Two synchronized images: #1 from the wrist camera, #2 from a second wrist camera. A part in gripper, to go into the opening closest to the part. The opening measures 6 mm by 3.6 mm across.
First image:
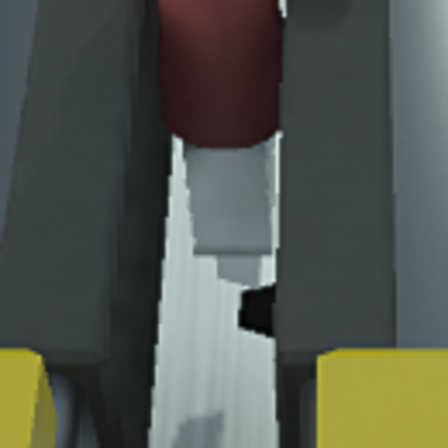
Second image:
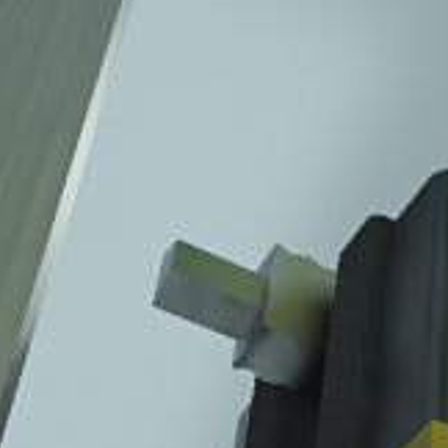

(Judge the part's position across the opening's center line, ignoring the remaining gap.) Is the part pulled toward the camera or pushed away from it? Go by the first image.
pulled

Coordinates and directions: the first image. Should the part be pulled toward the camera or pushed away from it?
pushed

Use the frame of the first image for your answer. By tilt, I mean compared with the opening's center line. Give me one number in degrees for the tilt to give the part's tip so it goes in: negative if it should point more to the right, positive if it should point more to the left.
+3.1°

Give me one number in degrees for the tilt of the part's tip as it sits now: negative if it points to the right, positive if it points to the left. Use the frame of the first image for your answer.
-3.1°

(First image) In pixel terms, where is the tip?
(240, 261)

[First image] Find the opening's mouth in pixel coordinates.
(260, 310)

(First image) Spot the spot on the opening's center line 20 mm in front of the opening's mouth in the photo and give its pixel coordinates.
(265, 160)

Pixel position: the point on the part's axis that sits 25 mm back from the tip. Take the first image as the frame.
(223, 46)

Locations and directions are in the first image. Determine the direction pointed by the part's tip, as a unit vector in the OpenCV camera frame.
[0.00, 0.62, 0.78]

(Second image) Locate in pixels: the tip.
(165, 267)

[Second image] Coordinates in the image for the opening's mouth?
(41, 209)

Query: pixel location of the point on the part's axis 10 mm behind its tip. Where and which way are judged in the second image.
(285, 317)

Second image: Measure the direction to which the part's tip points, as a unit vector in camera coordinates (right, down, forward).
[-0.83, -0.35, -0.43]

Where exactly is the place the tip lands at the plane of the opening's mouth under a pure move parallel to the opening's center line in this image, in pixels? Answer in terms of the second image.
(44, 211)

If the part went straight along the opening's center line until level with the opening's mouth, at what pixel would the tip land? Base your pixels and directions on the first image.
(238, 327)
